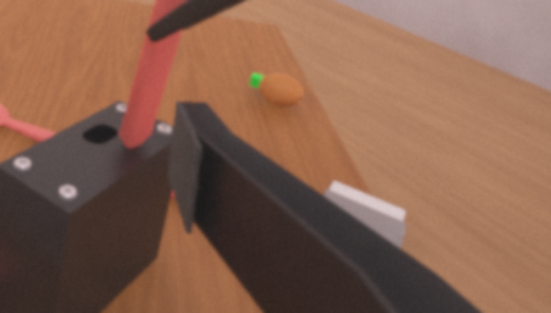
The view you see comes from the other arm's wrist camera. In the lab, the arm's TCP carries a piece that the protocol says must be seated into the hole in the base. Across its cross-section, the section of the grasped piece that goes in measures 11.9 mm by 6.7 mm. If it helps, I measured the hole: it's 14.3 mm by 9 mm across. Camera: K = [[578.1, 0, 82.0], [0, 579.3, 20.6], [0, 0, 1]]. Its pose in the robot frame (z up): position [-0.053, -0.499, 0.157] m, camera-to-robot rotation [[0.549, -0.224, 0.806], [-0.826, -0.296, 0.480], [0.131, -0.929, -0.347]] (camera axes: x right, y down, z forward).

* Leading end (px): (133, 141)
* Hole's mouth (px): (100, 133)
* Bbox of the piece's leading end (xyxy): [123, 135, 142, 147]
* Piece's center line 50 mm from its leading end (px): (169, 13)
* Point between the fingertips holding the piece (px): (165, 30)
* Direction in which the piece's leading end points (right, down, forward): [-0.16, 0.83, 0.53]
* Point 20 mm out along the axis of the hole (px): (109, 80)
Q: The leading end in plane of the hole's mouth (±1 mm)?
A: Yes
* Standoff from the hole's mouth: 1 mm
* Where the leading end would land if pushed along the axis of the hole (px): (132, 143)
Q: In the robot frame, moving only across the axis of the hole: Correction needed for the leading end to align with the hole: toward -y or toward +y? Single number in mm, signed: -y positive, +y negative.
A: -11
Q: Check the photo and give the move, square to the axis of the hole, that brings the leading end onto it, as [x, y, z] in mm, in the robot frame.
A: [-2.8, 10.9, 0.0]
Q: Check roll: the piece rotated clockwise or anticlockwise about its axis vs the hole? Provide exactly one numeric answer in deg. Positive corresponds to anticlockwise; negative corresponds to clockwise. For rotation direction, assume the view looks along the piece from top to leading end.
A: -11.2
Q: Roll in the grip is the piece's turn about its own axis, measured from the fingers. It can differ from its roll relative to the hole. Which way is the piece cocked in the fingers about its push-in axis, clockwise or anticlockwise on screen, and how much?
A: clockwise, 10.6°
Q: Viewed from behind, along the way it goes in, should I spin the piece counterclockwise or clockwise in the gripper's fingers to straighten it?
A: counterclockwise
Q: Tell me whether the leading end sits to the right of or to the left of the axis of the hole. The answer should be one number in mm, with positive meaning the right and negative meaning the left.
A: 11
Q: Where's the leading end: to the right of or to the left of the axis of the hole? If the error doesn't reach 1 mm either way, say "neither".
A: Right
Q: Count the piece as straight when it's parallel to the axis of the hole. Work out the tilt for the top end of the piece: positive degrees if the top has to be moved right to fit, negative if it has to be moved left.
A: -3.6°
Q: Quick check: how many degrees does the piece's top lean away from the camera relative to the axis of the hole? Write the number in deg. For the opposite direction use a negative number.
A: -11.2
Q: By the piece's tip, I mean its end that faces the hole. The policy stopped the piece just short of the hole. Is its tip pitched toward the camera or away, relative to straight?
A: Its tip is pitched away from the camera.
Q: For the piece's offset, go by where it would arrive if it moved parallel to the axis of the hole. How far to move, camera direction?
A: 2 mm away from the camera.
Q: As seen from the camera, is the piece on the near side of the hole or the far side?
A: near
